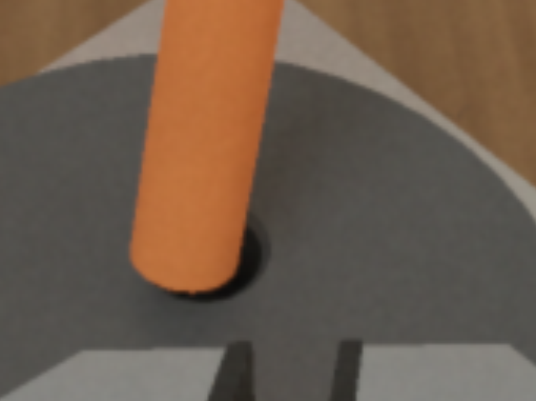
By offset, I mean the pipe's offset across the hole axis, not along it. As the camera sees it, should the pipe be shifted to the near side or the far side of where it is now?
the far side
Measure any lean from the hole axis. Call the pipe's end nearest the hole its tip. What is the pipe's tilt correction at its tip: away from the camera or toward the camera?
The tip needs 13° away from the camera.
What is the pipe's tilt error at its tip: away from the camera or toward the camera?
The tip is off by 13° toward the camera.
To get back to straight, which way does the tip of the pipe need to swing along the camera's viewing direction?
Away from the camera
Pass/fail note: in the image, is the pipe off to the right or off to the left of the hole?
Off to the left
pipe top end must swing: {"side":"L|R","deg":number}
{"side":"L","deg":12}
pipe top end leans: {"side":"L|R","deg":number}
{"side":"R","deg":12}
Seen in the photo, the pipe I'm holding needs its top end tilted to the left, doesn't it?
Yes
